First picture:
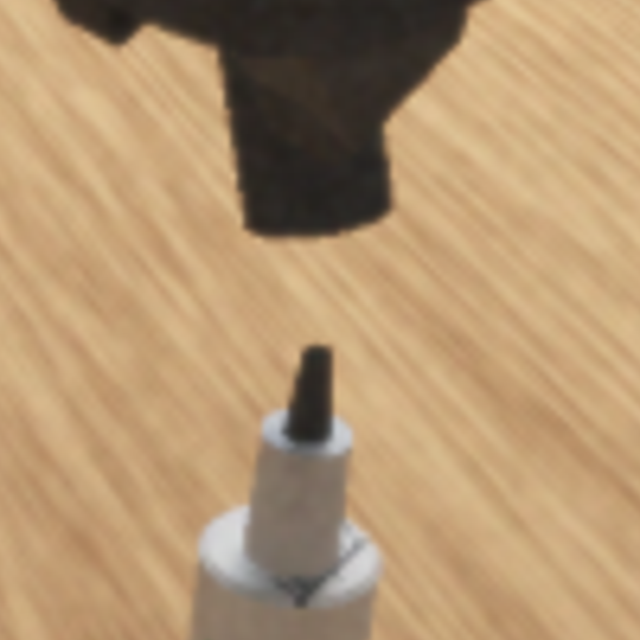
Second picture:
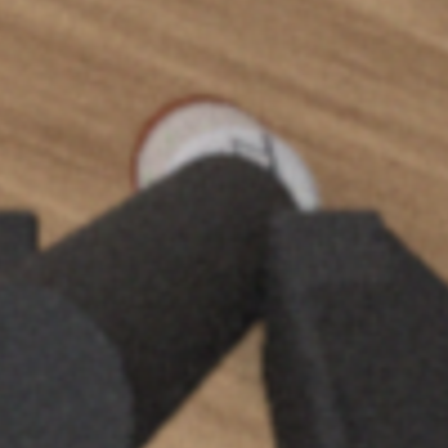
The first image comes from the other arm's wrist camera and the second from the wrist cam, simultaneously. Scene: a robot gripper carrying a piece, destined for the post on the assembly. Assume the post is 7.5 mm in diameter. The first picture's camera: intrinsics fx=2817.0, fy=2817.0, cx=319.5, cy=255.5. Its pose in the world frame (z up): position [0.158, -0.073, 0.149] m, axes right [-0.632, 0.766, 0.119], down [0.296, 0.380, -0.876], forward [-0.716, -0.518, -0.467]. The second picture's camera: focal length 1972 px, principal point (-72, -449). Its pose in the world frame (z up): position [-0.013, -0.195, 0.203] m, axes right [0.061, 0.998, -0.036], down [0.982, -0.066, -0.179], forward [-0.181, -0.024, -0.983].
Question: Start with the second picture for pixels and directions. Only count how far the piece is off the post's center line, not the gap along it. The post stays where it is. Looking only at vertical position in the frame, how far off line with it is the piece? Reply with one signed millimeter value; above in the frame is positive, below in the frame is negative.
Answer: +2.6 mm
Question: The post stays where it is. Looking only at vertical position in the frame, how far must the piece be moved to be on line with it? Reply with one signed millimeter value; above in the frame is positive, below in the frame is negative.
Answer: -2.6 mm
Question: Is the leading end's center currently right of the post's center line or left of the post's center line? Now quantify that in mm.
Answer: 3.7 mm left
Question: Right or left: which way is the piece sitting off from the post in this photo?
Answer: left
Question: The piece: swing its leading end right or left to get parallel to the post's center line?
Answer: Left
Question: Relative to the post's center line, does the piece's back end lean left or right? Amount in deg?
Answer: 19° left
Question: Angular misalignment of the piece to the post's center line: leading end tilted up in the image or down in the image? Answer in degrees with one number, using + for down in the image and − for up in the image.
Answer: -1
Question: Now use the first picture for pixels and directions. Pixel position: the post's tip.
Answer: (318, 351)
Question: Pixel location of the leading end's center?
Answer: (319, 218)
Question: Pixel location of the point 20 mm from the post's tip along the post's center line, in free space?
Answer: (352, 104)
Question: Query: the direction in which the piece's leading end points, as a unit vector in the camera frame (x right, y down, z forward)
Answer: [0.14, 0.95, 0.28]
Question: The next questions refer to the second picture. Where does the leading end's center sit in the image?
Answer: (229, 231)
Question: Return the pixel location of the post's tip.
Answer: (266, 249)
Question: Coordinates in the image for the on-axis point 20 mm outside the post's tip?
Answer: (307, 301)
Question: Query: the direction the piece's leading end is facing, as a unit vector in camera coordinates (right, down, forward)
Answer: [0.36, 0.14, 0.92]
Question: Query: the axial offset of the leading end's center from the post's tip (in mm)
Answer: 8.6
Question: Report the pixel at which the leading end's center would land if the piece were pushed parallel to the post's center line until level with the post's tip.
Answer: (216, 213)
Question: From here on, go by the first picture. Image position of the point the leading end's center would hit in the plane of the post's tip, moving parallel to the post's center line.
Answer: (306, 320)
